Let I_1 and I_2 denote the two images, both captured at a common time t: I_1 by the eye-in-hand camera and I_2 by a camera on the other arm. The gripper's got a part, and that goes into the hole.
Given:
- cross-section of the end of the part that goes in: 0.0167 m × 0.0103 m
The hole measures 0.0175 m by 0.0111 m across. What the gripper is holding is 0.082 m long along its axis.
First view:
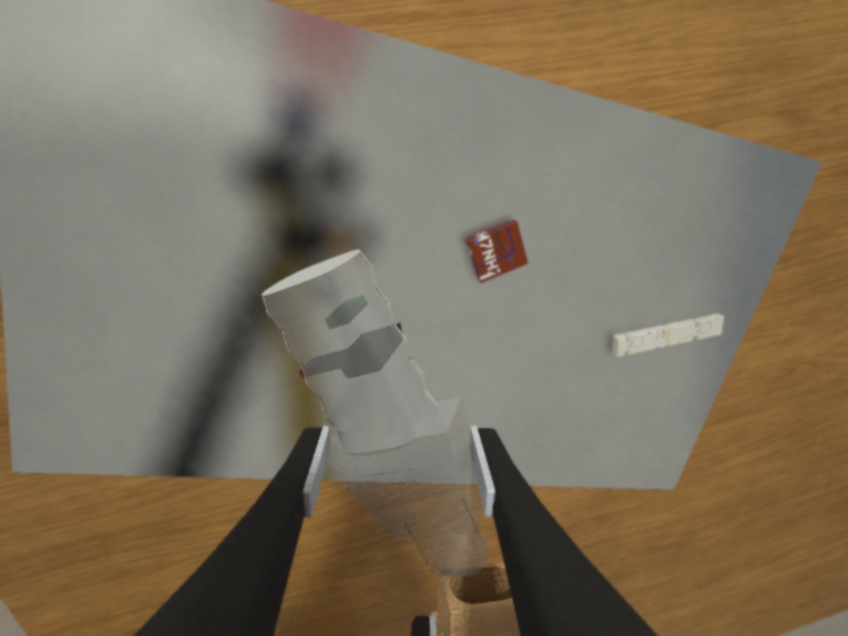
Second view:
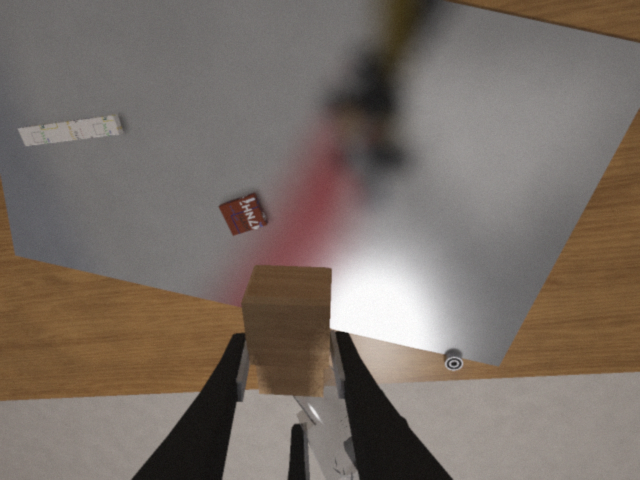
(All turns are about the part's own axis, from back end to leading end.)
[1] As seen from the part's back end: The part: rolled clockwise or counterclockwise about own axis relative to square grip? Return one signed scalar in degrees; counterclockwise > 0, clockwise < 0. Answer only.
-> -22
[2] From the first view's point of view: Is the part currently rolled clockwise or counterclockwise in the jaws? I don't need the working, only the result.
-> clockwise
